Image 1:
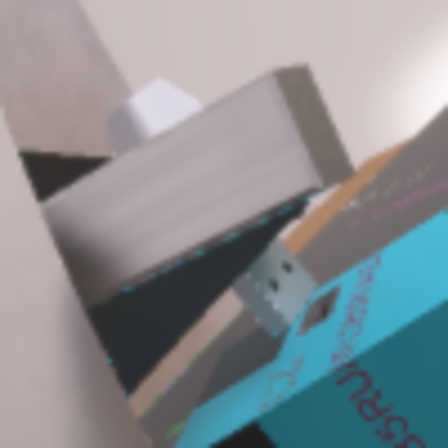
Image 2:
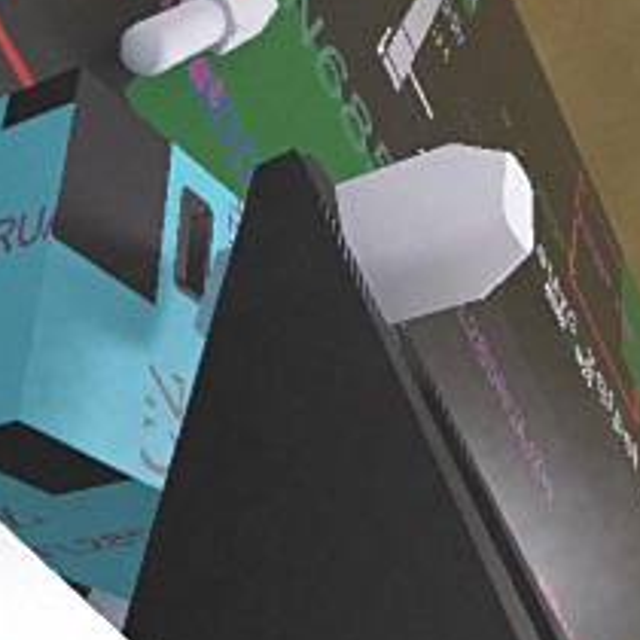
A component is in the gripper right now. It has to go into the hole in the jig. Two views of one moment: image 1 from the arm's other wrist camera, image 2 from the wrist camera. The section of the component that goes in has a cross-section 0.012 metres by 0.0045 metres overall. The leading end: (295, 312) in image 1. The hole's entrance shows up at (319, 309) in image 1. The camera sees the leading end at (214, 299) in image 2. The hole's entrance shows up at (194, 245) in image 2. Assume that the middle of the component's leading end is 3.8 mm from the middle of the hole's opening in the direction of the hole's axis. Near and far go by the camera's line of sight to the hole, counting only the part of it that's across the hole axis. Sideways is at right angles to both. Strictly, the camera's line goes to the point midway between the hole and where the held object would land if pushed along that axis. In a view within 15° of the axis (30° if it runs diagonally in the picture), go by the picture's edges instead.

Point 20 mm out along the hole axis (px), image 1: (244, 205)
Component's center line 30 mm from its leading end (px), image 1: (169, 150)
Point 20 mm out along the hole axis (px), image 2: (334, 201)
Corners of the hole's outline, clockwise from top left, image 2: (186, 192), (209, 211), (202, 299), (178, 282)
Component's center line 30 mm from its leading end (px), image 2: (439, 227)
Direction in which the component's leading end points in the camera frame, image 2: [-0.83, 0.35, 0.44]
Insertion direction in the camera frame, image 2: [-0.86, 0.32, 0.40]
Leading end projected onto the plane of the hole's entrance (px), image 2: (188, 307)
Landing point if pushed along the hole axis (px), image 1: (311, 331)

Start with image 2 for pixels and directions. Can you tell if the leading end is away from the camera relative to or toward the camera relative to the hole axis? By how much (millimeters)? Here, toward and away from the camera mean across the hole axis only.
Toward, 5.0 mm

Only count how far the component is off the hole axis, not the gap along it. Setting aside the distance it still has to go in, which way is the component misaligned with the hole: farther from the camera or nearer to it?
Nearer

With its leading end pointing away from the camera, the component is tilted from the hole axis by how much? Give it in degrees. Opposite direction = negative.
3

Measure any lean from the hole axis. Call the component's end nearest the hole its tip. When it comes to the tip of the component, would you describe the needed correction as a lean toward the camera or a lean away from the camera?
Toward

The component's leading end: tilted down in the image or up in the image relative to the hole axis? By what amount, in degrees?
Down, 2°

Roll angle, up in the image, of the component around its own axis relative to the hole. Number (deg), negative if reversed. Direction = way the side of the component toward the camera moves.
16

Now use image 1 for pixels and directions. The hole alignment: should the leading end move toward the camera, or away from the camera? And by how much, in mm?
Away, 7.9 mm

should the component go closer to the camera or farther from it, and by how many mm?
farther from the camera, 7.9 mm
